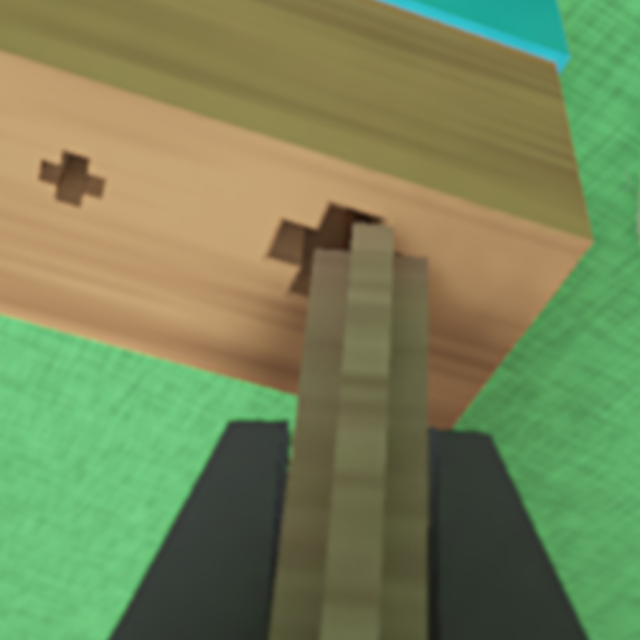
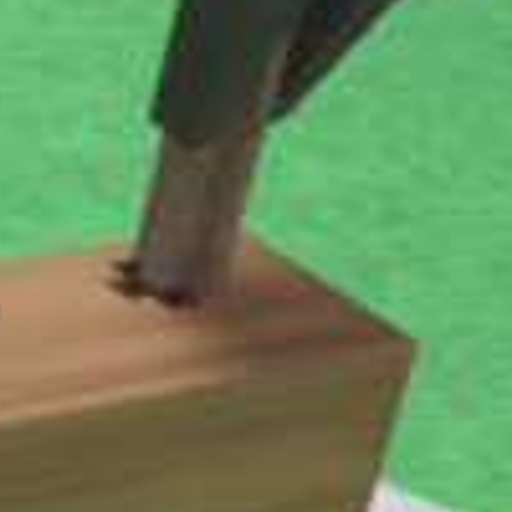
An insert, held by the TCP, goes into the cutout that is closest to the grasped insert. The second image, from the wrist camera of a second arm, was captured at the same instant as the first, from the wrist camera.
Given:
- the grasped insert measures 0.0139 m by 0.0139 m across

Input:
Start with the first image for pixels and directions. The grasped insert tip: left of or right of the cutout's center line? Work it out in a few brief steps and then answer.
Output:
Tip at (369, 267), cutout at (334, 259)
Gap along the axis ≈ 0.4 mm
Pushed straight in, it lands at (369, 265)
Its miss has a component of 35.9 px right
Scale that way ≈ 8.0 px/mm
Offset = 35.9 / 8.0 = 4.5 mm
Final answer: right
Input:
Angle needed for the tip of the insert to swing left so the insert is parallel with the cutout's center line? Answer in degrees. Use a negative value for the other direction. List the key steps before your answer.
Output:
Tip at (369, 267)
30 mm back along its center line: (357, 463)
If it were straight, that would be at (361, 457)
The difference has a component of 3.3 px left
At about 9.66 px/mm, that's 3.3 / 9.66 = 0.3 mm
Its back end leans asin(0.3 / 30) = 1° that way, so its tip points right
Final answer: 1
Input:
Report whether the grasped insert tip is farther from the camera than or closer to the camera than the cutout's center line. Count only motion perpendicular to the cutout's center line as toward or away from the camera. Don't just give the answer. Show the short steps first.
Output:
The first image: tip at (369, 267), cutout at (334, 259)
The second image: tip at (177, 273), cutout at (156, 281)
Let g be the gap along the axis, d the offset away from the first image's camera, and s the offset to the right in the first image
s ≈ 4.5 mm
In the first image it looks 0.7 mm out along the axis: 0.65 g + 0.76 d - 0.02 s = 0.7
In the second image it looks 1.9 mm out along the axis: 0.9 g - 0.2 d + 0.37 s = 1.9
Solving: g = 0.4 mm, d = 0.7 mm
Final answer: farther
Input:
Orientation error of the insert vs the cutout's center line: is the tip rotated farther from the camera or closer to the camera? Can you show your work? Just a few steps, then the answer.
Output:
If it were straight, the insert would be seen about 41° from end-on
It's seen about 43° from end-on
Its back end leans 43 - 41 = 2° farther from the camera, so its tip points closer to the camera
Final answer: closer
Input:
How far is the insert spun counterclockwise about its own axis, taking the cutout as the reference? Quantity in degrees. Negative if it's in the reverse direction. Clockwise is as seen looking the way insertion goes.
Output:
17
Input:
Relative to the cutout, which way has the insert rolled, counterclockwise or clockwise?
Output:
counterclockwise
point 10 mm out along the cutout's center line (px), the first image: (329, 314)
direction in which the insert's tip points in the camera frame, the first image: [0.11, -0.76, 0.64]
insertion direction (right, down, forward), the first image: [0.10, -0.74, 0.67]
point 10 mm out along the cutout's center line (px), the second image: (169, 223)
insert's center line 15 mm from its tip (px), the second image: (199, 187)
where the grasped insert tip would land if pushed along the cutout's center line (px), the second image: (176, 275)
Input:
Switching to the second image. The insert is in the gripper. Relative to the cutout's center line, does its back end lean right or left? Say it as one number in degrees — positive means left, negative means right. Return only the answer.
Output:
-1
